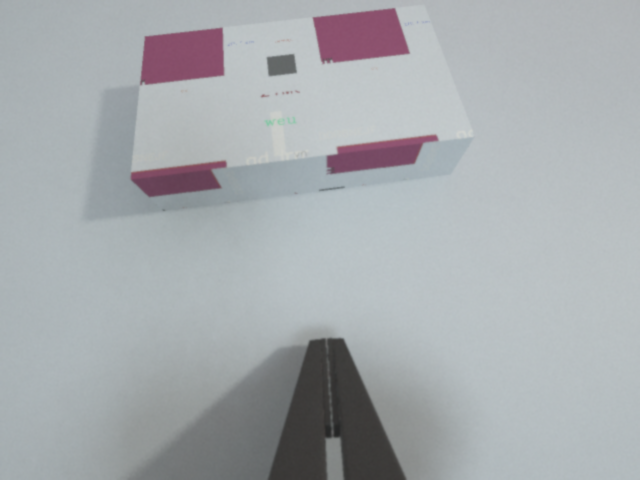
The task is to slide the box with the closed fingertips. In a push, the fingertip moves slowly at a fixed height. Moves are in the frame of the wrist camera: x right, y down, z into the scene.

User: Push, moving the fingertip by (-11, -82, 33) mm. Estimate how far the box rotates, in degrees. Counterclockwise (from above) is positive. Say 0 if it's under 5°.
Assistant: 0
